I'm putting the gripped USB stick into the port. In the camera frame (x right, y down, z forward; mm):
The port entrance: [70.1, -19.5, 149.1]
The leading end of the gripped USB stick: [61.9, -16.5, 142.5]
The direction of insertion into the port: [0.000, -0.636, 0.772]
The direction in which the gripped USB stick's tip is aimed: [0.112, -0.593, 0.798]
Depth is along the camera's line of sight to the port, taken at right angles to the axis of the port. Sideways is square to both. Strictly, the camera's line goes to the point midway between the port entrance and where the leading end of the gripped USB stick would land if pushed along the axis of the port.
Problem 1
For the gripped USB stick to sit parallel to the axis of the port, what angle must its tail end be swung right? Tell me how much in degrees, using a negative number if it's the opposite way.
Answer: 3
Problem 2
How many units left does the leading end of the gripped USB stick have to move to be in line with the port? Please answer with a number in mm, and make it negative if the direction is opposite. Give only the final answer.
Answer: -5.1
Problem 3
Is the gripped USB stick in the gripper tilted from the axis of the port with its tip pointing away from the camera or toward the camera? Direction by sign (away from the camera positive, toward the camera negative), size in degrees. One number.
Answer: 6
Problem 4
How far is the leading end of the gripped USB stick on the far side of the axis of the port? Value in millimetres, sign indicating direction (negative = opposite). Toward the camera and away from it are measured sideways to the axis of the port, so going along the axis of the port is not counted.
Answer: -6.7
